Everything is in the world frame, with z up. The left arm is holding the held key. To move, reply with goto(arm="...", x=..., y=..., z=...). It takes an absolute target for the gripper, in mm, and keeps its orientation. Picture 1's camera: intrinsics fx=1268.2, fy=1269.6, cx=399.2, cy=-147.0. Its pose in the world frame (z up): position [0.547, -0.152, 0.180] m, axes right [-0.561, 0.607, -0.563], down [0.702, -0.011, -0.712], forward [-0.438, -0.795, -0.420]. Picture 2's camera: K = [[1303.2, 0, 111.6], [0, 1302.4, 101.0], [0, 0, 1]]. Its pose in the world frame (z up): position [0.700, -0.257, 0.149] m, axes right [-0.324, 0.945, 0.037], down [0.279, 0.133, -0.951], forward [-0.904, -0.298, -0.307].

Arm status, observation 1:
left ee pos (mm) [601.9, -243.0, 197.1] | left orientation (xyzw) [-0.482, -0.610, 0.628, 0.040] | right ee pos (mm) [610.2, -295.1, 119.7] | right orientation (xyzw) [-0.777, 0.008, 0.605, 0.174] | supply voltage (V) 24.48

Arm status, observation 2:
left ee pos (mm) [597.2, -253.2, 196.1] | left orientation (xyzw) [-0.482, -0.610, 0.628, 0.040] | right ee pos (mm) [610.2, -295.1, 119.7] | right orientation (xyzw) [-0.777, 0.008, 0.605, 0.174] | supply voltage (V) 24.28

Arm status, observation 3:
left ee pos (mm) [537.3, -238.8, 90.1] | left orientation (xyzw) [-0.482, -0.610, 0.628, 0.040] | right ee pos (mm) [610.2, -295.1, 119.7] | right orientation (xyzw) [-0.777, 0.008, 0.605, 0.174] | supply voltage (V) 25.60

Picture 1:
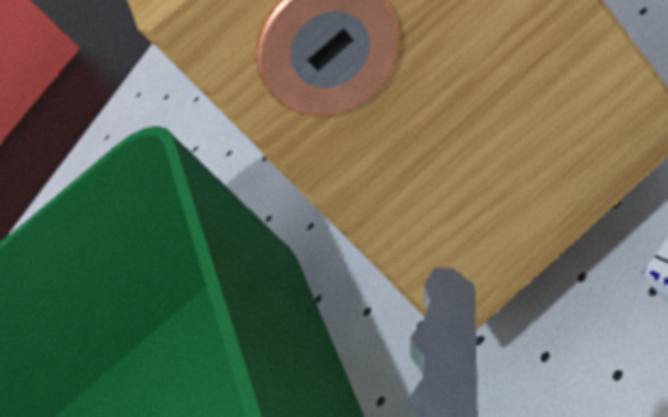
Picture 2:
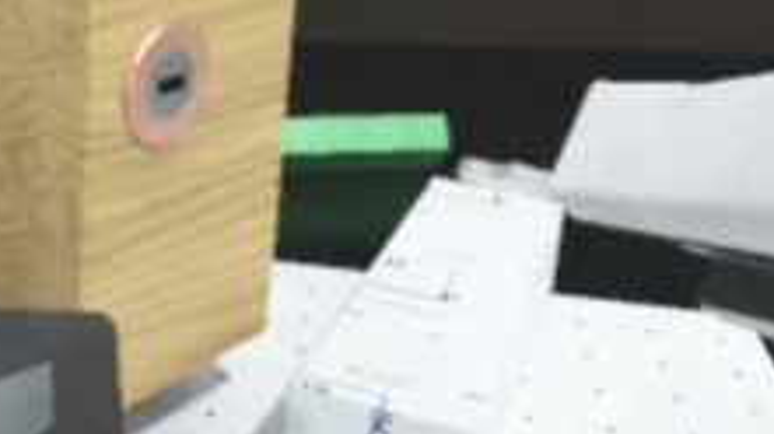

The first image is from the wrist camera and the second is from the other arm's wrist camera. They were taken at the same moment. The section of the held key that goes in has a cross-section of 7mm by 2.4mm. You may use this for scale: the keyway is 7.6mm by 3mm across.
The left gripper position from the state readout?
[537.3, -238.8, 90.1]
